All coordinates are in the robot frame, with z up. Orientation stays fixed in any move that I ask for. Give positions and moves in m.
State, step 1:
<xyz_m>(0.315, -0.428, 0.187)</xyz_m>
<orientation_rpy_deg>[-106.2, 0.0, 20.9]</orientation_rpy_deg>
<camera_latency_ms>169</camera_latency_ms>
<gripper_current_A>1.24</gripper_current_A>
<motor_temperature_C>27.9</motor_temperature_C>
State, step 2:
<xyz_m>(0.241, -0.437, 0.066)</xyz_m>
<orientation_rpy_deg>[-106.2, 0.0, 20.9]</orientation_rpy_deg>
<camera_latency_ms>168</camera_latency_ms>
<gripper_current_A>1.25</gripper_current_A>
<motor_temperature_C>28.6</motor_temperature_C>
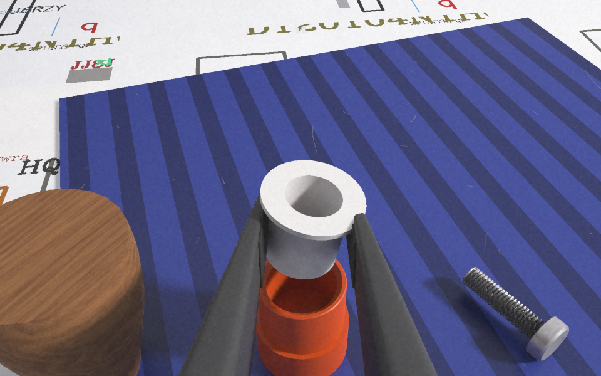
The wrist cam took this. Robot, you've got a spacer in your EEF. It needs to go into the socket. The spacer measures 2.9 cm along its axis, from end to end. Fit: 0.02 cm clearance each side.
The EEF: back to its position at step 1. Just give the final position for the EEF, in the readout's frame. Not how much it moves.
(0.315, -0.428, 0.187)
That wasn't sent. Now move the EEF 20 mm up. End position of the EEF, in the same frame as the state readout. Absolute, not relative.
(0.241, -0.437, 0.086)
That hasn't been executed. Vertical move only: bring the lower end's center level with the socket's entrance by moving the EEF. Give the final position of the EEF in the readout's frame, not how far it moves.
(0.241, -0.437, 0.055)
